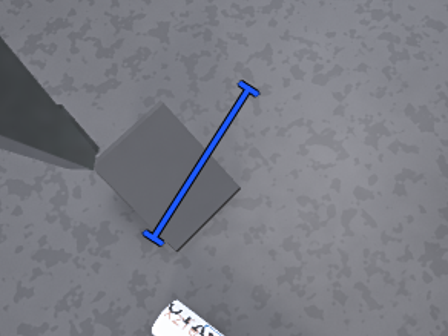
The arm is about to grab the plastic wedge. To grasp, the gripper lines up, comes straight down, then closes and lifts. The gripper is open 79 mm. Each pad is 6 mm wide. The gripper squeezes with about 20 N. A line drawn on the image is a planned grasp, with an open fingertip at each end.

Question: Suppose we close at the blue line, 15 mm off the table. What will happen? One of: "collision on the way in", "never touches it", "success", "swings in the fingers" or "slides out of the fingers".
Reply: slides out of the fingers
